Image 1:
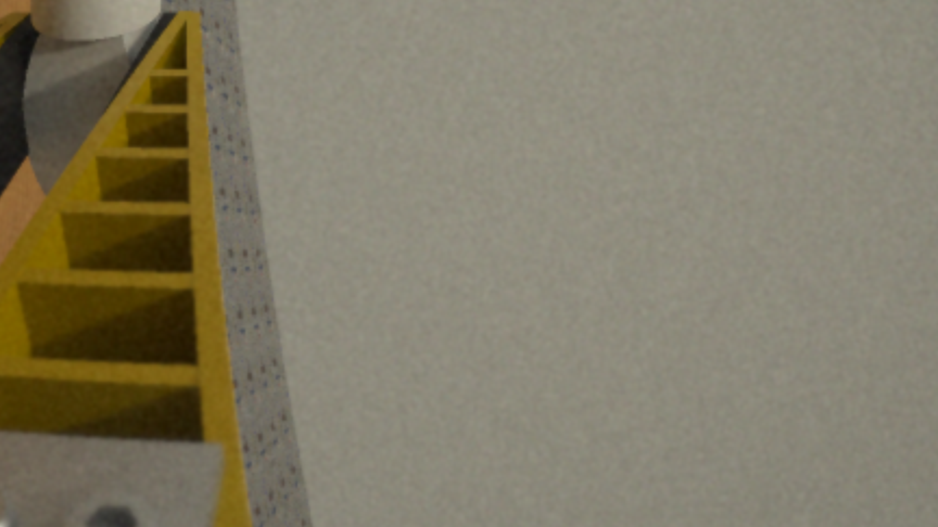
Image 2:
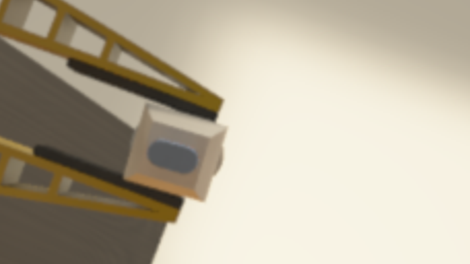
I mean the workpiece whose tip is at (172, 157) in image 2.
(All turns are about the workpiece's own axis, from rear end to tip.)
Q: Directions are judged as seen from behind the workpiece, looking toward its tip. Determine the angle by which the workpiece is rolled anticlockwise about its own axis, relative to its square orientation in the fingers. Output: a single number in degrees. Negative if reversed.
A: -4.5
